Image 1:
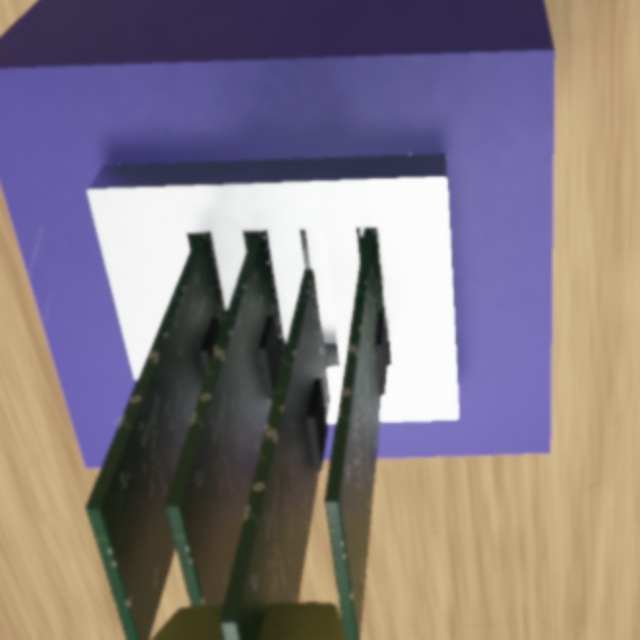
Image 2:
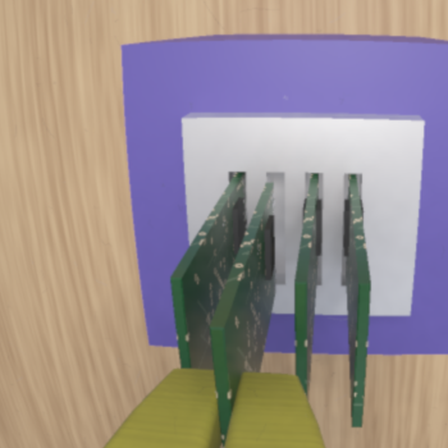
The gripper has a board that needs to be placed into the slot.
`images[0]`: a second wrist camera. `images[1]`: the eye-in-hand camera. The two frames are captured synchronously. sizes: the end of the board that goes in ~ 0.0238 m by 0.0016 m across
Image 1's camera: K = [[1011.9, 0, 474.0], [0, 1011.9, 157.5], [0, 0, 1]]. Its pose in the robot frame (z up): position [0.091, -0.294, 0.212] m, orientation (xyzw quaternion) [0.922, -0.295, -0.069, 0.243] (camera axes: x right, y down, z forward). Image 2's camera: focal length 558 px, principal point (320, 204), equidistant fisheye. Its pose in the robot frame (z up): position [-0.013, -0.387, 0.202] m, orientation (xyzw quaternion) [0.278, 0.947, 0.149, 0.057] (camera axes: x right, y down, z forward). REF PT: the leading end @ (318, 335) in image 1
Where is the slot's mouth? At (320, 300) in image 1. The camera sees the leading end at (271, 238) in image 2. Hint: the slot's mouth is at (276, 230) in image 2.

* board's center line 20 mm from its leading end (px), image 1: (298, 437)
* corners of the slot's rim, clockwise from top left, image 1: (298, 228), (324, 227), (341, 367), (317, 368)
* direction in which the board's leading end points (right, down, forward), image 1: [-0.01, -0.49, 0.87]
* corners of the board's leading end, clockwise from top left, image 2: (266, 182), (274, 182), (276, 290), (268, 290)
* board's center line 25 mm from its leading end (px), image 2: (255, 295)
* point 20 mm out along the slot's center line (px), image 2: (265, 269)
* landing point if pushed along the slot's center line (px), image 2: (274, 226)
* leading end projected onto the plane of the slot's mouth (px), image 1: (323, 305)

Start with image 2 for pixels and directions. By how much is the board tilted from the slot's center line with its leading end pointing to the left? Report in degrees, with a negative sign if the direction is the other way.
0

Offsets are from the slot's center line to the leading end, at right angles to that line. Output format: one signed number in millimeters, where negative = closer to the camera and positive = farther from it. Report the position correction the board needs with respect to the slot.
0.8

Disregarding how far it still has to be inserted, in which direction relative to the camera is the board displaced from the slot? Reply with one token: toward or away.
toward

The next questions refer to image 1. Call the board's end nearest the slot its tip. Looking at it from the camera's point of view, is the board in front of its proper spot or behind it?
behind

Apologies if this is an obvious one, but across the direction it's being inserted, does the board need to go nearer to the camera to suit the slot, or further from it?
nearer
